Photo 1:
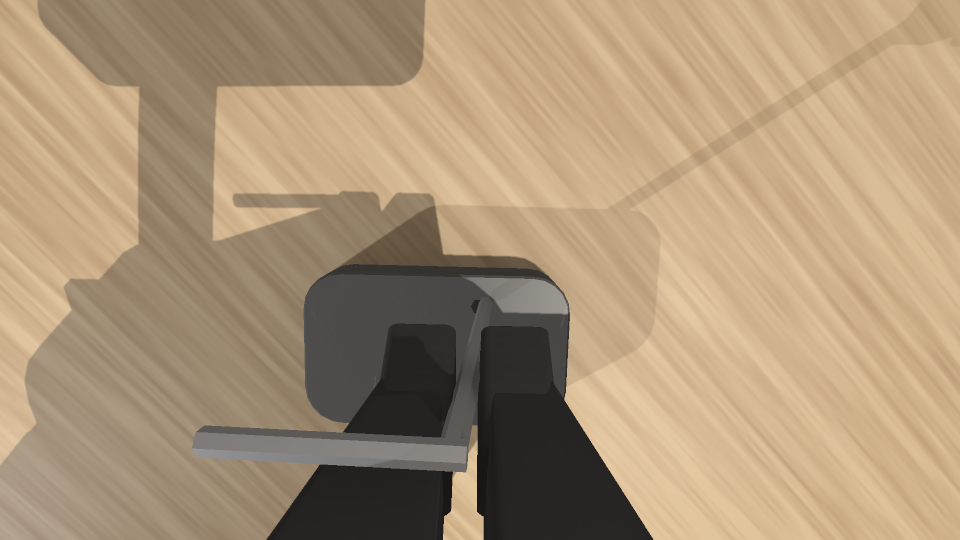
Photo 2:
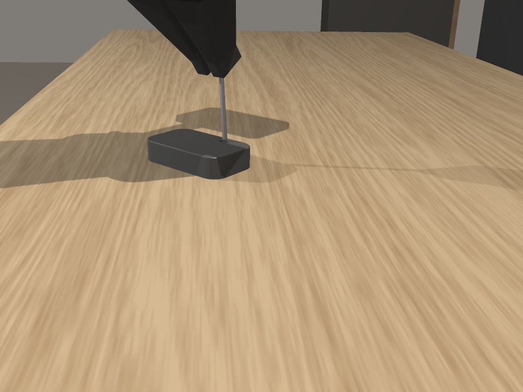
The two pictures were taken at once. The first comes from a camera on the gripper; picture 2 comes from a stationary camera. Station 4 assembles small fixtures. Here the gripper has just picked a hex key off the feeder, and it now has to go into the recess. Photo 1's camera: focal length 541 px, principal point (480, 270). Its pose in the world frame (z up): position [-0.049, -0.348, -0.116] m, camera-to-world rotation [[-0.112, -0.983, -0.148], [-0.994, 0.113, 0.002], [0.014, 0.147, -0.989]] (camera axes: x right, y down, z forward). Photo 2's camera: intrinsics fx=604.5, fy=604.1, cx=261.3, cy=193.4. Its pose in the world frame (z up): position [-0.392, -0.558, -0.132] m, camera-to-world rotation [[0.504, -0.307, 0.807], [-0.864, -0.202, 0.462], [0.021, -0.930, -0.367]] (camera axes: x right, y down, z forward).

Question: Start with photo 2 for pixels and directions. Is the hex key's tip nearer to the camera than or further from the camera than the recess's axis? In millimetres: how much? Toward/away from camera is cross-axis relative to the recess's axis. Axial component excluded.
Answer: 0.2 mm nearer
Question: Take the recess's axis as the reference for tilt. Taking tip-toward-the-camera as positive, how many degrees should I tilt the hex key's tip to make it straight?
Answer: -3 degrees
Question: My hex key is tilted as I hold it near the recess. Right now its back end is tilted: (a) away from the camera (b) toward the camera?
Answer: a
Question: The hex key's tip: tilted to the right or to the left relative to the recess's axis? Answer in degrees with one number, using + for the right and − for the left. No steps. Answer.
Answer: 3
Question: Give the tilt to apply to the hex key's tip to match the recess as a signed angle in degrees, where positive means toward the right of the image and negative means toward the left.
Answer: -3°
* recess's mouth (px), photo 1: (478, 306)
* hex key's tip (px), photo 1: (485, 302)
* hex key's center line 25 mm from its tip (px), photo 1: (479, 328)
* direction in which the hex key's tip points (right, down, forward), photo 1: [0.06, -0.15, 0.99]
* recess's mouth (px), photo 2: (221, 141)
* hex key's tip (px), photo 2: (224, 139)
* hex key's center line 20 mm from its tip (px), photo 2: (223, 108)
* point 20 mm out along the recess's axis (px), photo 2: (221, 110)
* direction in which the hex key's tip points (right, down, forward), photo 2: [0.04, 0.94, 0.33]
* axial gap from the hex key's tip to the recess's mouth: 1.2 mm
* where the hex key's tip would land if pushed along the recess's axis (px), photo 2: (224, 141)
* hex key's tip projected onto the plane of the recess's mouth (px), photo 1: (485, 301)
